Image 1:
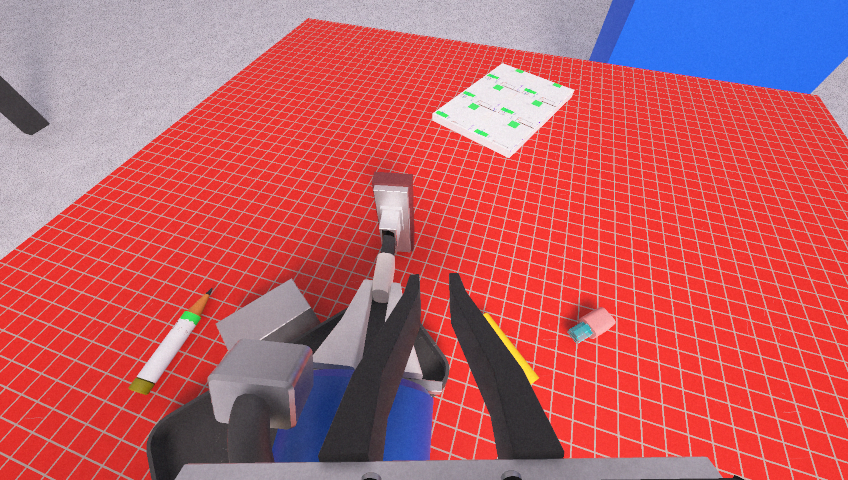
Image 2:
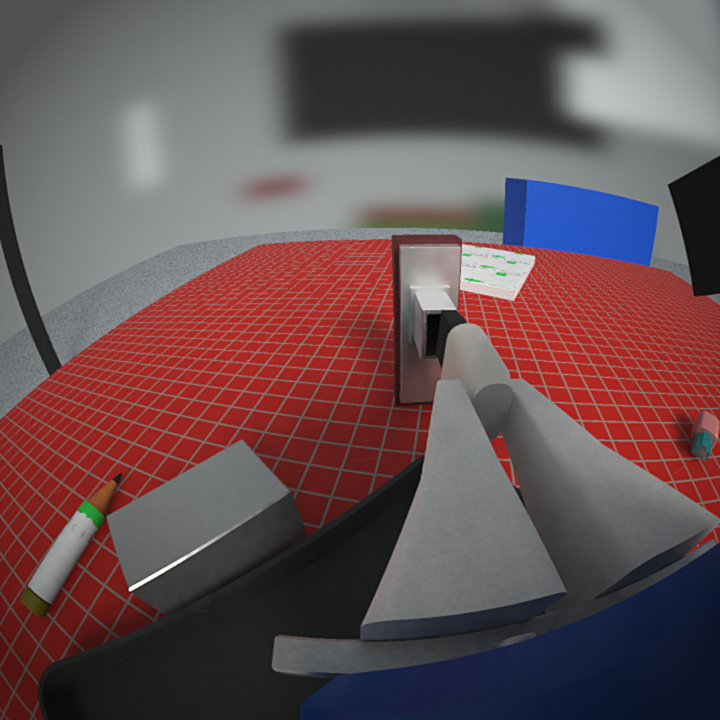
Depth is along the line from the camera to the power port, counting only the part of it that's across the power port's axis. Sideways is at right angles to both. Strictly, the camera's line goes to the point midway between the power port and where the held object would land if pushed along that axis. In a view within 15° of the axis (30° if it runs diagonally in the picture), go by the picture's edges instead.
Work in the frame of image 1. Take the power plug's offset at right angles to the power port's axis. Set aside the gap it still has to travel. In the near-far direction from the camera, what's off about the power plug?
It's too near the camera.
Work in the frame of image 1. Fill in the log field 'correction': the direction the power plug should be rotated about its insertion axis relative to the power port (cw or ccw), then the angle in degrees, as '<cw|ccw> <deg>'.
ccw 3.5
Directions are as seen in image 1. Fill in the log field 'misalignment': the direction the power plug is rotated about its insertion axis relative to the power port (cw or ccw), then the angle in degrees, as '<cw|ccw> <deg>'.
cw 3.5
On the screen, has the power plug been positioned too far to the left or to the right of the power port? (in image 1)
It has been positioned too far to the right.
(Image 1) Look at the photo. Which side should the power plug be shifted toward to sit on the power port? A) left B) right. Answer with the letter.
A
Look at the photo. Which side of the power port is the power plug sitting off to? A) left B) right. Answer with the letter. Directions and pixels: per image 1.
B
